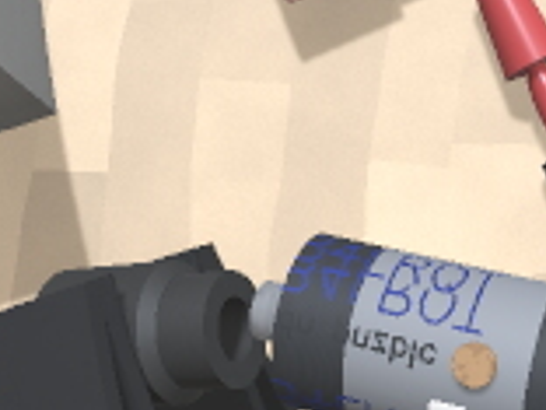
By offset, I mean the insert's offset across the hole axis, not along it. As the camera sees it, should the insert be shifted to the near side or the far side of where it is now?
the far side

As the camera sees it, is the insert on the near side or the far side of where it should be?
the near side

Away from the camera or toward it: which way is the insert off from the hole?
toward

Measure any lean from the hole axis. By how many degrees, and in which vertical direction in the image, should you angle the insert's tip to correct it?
15° down

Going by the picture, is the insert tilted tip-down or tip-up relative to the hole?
tip-up

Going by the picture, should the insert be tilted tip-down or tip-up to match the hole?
tip-down

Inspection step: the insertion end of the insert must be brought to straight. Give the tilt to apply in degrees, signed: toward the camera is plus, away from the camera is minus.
-8°

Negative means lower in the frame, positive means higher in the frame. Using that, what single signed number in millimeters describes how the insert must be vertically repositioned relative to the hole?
-1.8 mm
